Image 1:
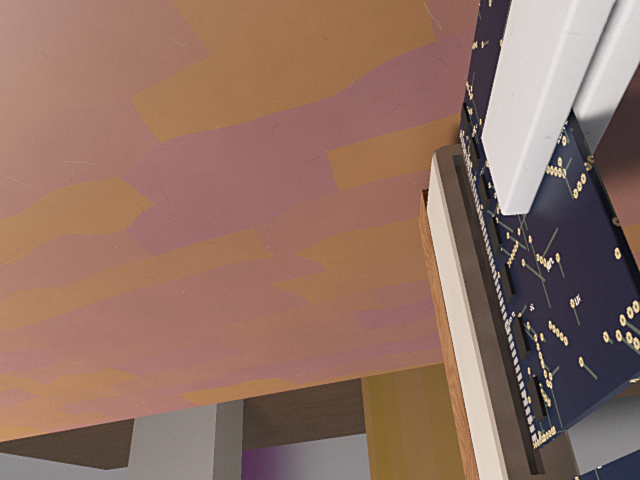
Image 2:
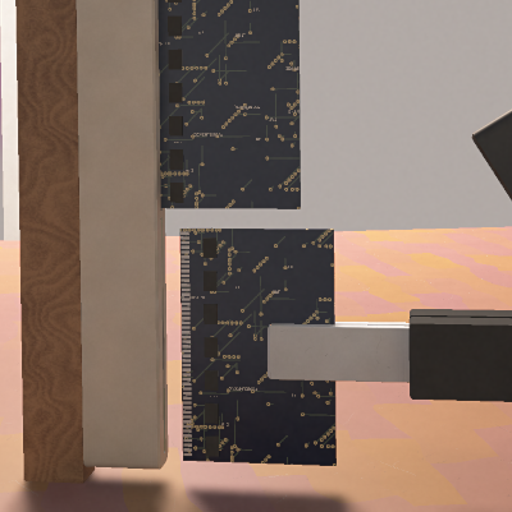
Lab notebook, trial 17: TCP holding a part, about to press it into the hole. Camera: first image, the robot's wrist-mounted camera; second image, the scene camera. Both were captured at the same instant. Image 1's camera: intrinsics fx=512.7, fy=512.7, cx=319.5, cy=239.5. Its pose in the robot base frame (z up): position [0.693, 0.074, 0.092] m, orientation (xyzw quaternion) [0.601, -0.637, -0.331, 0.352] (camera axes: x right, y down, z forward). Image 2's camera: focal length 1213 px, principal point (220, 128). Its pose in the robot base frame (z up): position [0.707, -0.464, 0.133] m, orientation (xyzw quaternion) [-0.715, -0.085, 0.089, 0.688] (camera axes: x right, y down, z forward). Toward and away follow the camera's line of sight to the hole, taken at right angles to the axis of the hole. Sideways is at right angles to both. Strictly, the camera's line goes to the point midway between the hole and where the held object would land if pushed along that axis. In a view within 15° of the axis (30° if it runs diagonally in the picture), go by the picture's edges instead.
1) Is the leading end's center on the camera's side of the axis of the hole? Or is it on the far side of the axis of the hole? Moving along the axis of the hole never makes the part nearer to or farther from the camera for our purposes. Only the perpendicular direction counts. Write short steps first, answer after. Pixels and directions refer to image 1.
Image 1: leading end at (492, 261), hole at (490, 285)
Image 2: leading end at (181, 344), hole at (163, 335)
Let g be the gap along the axis, d the offset away from image 1's camera, and s the offset to the right in image 1
s ≈ -1.6 mm
In image 1 it looks 6.6 mm out along the axis: 0.48 g + 0.88 d + 0.01 s = 6.6
In image 2 it looks 7.9 mm out along the axis: 0.98 g - 0.06 d - 0.19 s = 7.9
Solving: g = 7.9 mm, d = 3.2 mm
So: Far side
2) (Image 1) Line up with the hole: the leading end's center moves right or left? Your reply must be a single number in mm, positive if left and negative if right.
-1.6
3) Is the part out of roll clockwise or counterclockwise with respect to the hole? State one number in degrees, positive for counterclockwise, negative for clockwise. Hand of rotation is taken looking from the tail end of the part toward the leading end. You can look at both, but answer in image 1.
-1
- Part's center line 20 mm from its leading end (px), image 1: (506, 222)
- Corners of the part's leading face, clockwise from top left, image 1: (459, 138), (464, 137), (538, 436), (531, 436)
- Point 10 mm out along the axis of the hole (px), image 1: (496, 269)
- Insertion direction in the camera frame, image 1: [0.12, 0.53, 0.84]
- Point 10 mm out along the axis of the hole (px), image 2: (186, 335)
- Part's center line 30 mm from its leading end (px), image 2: (251, 345)
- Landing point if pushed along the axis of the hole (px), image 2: (163, 344)
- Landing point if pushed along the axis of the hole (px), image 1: (487, 274)
